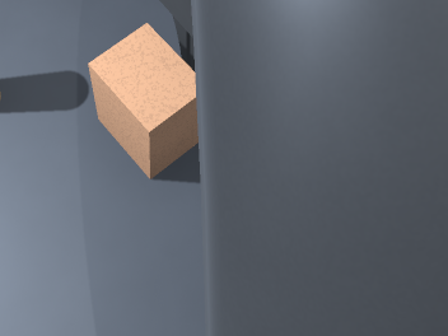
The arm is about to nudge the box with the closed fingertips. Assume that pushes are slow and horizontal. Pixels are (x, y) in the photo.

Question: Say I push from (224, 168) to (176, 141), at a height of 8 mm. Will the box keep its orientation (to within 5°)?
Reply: Yes
